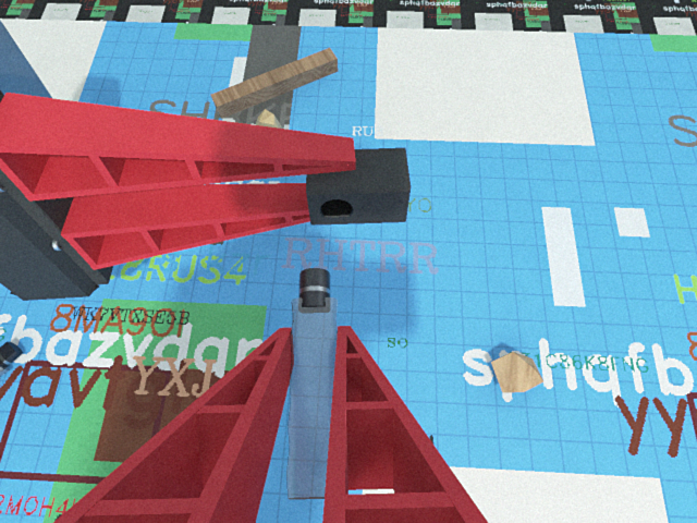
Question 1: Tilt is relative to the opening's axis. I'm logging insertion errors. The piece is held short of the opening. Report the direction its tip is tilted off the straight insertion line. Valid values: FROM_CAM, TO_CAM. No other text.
TO_CAM

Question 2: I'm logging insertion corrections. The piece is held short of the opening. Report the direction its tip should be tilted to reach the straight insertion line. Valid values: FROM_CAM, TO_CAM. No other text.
FROM_CAM

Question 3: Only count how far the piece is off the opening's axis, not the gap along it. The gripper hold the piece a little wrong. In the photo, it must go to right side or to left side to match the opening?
Right side
